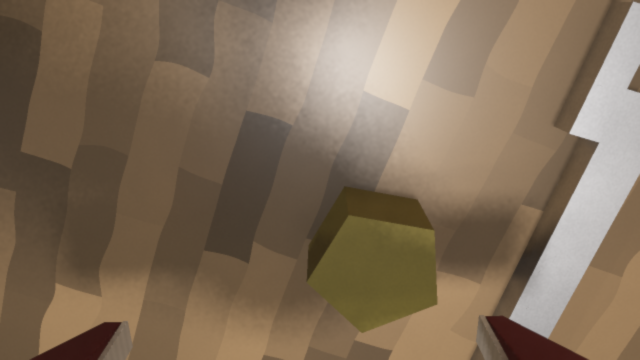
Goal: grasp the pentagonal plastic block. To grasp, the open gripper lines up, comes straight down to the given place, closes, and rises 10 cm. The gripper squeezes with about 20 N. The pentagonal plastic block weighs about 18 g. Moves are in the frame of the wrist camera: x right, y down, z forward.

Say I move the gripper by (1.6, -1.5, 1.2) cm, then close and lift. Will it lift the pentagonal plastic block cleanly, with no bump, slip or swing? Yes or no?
Yes
